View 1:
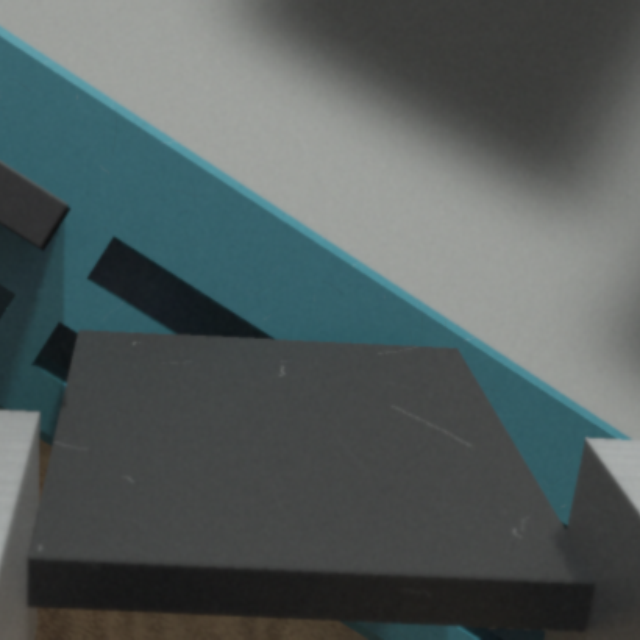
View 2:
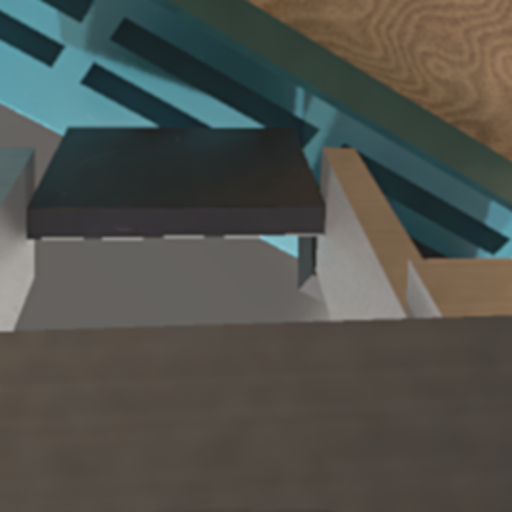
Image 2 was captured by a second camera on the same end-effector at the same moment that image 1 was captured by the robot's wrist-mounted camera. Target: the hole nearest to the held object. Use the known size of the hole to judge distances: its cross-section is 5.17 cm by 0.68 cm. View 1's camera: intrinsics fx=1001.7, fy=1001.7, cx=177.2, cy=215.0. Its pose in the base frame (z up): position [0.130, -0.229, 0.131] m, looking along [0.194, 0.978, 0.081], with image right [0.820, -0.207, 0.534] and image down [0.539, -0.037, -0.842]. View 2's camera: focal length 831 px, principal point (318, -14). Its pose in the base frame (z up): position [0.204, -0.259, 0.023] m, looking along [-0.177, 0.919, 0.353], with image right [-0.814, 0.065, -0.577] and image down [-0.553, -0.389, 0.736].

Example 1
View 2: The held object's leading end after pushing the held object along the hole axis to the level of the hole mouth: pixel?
(184, 128)
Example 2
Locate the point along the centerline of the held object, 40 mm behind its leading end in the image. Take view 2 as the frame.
(180, 206)
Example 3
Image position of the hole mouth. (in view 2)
(186, 127)
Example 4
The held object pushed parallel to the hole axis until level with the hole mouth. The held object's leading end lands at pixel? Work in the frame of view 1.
(260, 353)
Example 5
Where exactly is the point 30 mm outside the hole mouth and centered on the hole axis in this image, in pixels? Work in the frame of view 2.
(167, 217)
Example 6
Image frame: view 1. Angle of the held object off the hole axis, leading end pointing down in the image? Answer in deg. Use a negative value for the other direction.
-19
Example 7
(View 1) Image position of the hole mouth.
(258, 357)
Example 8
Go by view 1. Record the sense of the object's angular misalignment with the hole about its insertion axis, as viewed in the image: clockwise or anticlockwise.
anticlockwise
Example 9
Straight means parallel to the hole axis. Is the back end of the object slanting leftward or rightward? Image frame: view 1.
It slants leftward.
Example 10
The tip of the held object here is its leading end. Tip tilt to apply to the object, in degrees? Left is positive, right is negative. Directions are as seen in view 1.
+7°
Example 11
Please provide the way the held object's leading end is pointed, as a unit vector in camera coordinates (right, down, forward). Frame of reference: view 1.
[0.00, -0.31, 0.95]
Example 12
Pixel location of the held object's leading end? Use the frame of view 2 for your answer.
(182, 138)
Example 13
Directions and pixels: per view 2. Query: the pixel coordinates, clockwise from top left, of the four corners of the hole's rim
(93, 61), (287, 168), (271, 187), (79, 83)
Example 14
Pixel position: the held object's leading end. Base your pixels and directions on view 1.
(266, 357)
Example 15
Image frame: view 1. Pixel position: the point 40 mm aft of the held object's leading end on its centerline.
(300, 544)
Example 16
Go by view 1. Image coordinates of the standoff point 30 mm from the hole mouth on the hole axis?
(315, 392)
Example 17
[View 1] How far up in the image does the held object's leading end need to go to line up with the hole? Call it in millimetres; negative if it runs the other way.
-0.5
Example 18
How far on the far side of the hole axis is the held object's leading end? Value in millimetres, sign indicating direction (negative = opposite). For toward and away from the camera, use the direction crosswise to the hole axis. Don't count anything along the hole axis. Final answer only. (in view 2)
0.6
